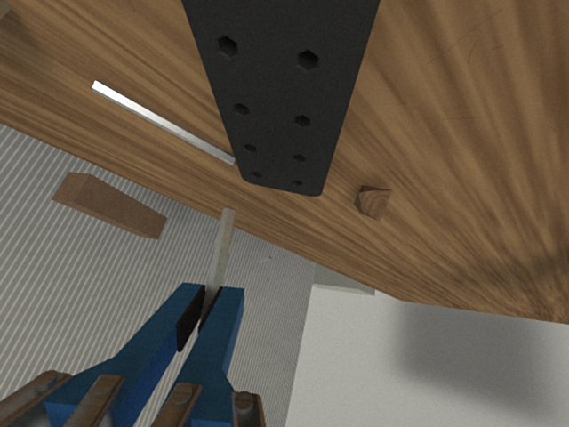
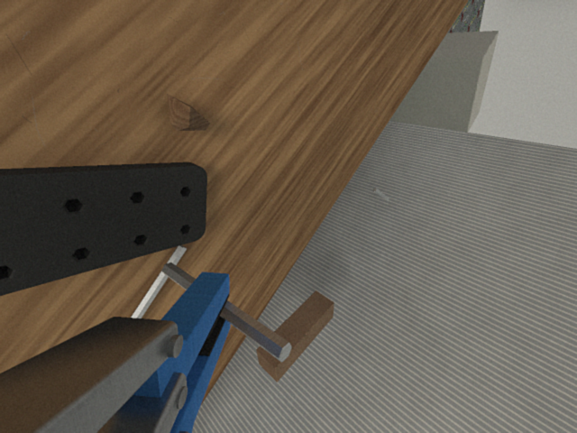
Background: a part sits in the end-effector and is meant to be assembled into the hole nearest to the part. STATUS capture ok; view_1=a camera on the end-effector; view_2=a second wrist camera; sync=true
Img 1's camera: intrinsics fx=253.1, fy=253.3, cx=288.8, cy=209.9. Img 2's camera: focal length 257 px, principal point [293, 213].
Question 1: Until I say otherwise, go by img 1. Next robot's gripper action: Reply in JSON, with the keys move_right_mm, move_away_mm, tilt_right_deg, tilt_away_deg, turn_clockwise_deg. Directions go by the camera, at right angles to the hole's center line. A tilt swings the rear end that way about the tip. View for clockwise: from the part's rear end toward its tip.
{"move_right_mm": -0.4, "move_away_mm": 0.8, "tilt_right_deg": -7, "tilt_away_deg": 0, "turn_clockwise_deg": 0}
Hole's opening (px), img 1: [250, 149]
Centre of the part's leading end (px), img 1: [230, 209]
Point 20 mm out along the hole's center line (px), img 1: [239, 180]
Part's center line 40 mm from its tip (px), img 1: [213, 295]
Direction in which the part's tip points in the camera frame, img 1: [0.11, -0.94, 0.33]
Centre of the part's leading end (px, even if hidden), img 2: [167, 268]
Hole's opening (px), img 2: [141, 240]
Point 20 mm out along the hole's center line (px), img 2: [155, 254]
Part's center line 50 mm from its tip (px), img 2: [228, 311]
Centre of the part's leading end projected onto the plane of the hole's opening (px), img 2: [139, 239]
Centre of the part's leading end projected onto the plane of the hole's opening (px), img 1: [251, 148]

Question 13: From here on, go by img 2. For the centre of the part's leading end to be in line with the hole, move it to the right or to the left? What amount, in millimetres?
Right, 0.2 mm
